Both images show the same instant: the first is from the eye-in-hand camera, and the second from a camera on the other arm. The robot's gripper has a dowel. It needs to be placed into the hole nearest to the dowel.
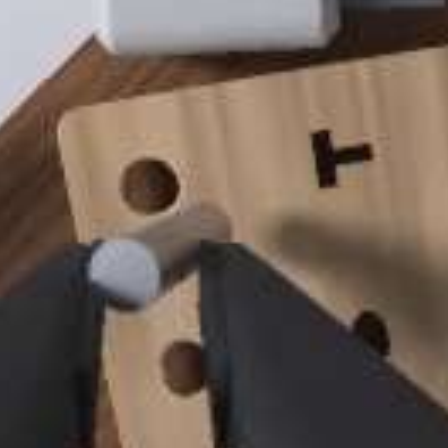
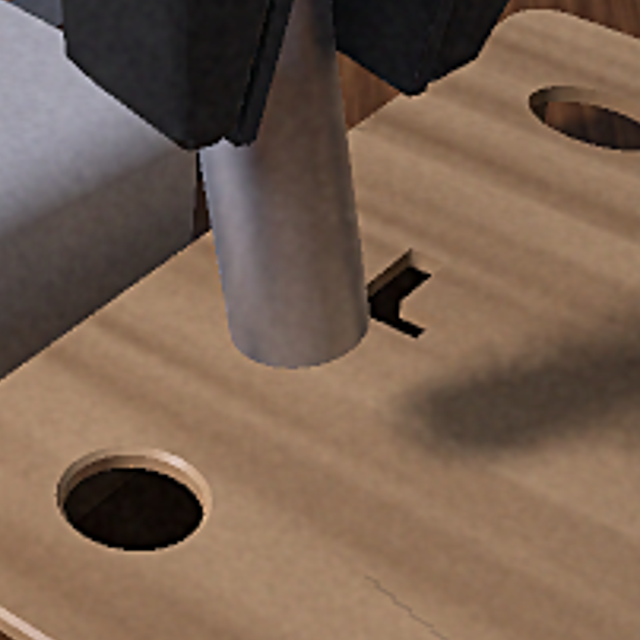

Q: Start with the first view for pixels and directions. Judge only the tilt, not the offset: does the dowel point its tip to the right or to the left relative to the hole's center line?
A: right
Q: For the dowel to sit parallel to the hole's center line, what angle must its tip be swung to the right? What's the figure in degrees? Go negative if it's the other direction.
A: -10
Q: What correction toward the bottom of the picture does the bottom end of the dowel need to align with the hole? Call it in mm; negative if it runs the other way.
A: -3.9
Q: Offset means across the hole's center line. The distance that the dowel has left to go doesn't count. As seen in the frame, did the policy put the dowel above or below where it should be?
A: Below
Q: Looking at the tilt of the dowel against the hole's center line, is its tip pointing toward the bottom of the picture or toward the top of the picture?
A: down
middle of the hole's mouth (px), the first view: [150, 187]
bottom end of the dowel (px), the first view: [204, 231]
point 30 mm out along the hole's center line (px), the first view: [121, 234]
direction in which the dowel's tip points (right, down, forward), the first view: [0.31, -0.11, 0.94]
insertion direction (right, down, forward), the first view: [0.15, -0.22, 0.96]
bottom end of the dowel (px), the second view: [299, 322]
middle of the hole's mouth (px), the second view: [133, 496]
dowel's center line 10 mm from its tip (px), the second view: [280, 196]
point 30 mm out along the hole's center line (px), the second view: [155, 106]
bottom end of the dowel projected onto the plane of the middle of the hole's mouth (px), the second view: [284, 467]
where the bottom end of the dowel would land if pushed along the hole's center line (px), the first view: [211, 212]
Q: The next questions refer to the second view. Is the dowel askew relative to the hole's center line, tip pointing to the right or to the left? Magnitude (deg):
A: right, 11°
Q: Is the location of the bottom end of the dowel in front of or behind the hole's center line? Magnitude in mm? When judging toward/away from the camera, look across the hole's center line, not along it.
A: behind, 4.5 mm
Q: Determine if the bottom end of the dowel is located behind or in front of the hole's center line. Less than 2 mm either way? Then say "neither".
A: behind
